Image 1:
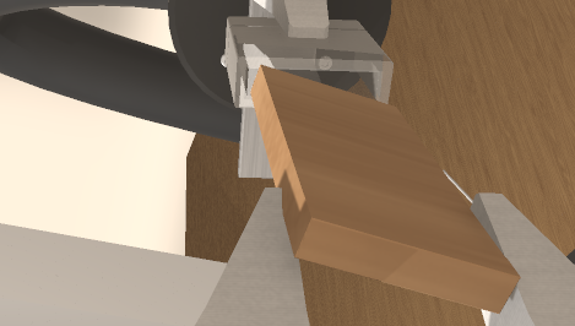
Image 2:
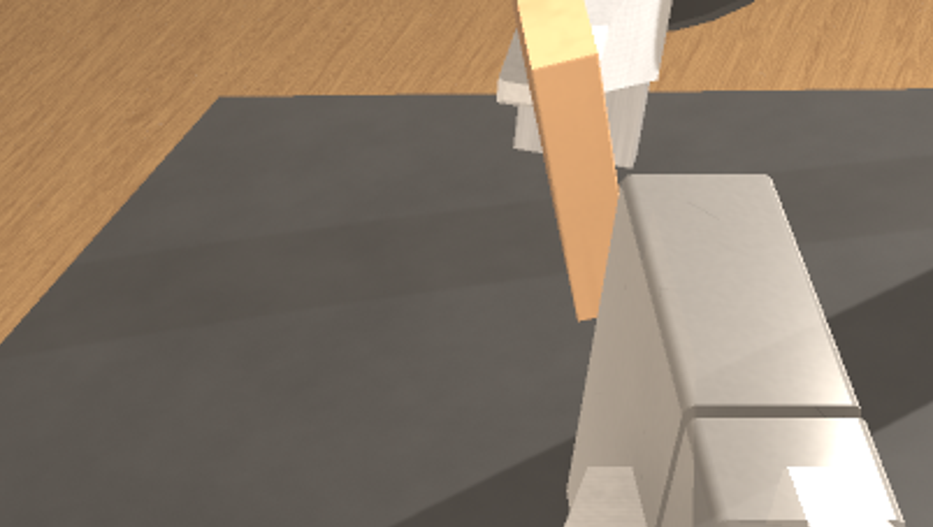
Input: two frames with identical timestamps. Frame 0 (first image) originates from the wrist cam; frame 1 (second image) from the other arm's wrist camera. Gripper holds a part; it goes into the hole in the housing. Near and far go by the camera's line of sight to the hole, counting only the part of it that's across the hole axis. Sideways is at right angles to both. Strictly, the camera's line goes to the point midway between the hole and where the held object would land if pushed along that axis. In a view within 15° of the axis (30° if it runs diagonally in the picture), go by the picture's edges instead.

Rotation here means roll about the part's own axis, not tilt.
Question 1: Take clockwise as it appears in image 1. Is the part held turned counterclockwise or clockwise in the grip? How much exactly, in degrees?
16 degrees clockwise
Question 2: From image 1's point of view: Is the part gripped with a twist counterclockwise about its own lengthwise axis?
No
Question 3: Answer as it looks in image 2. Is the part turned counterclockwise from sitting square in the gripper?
Yes
